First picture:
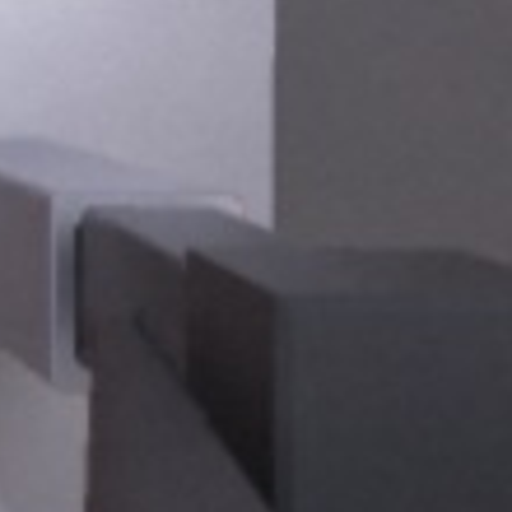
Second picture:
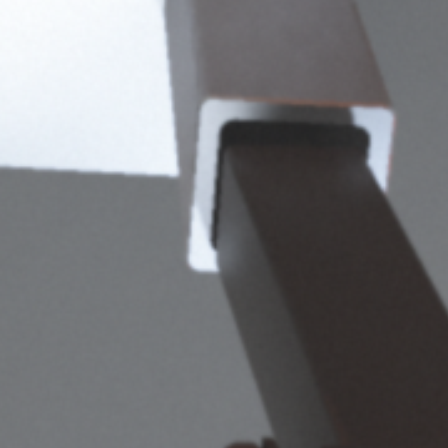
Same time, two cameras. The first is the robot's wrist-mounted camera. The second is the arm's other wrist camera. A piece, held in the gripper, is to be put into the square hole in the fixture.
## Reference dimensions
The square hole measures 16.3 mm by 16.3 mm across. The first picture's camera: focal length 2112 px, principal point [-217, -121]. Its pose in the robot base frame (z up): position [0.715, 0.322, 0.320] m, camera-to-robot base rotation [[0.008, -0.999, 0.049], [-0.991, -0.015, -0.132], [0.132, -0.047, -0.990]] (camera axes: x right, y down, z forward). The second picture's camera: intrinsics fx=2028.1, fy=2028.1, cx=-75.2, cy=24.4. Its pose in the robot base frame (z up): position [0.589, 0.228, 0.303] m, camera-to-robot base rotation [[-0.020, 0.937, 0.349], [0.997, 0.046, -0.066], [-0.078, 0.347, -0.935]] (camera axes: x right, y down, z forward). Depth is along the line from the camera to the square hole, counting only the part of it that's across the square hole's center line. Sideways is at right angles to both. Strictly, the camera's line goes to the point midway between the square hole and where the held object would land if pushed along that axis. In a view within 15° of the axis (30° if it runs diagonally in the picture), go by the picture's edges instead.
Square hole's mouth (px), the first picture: [149, 292]
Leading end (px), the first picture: [152, 277]
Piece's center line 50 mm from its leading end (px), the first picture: [276, 357]
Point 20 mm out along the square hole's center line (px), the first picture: [211, 322]
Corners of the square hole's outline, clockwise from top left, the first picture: [75, 215], [223, 215], [222, 369], [74, 371]
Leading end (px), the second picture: [288, 209]
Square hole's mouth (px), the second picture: [289, 190]
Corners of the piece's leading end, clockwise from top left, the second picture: [225, 145], [363, 146], [350, 271], [214, 269]
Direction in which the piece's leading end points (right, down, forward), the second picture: [-0.02, -0.36, 0.93]
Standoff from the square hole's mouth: 0.0010 m
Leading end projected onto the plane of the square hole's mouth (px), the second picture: [287, 205]
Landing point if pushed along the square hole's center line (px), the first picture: [149, 276]

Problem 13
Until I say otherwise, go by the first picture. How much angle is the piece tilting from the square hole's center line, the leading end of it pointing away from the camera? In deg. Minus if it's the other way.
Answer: 5

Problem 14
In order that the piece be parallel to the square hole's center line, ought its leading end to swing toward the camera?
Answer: Yes
